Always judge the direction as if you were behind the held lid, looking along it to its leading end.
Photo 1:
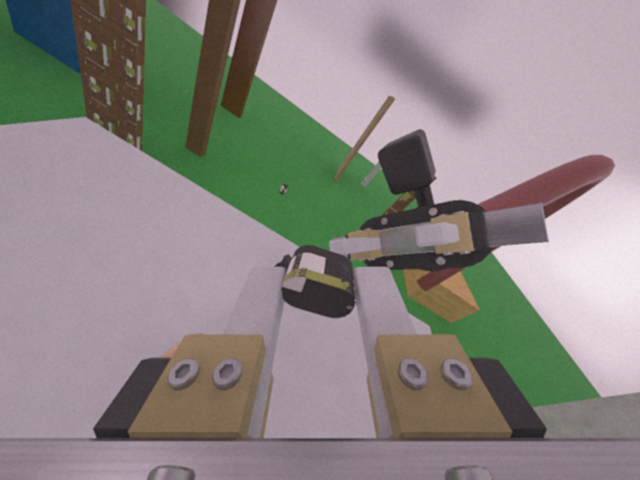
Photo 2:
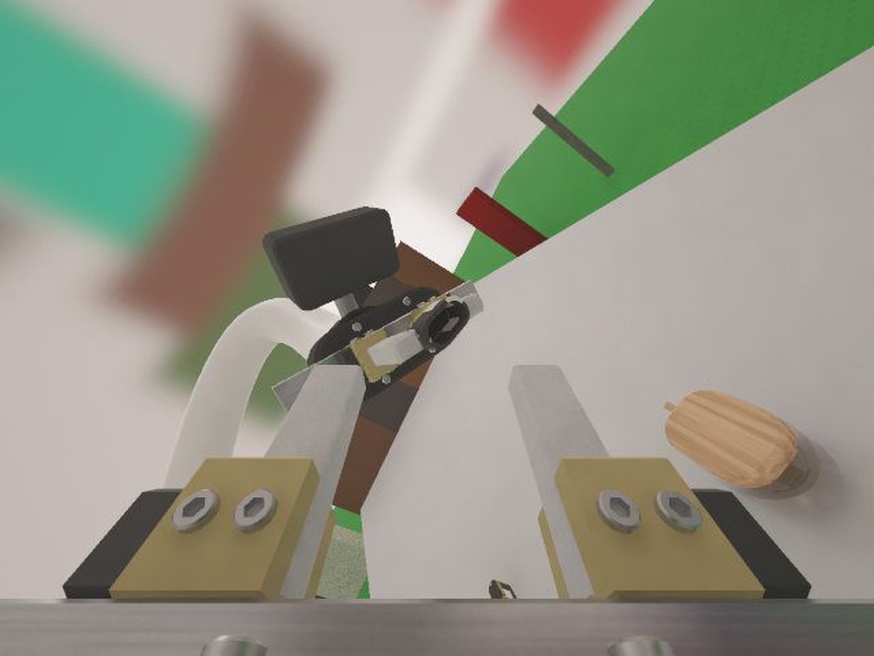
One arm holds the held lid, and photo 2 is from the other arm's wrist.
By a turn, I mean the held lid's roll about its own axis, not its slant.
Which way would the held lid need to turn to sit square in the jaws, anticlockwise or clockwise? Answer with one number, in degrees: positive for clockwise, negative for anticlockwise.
-18
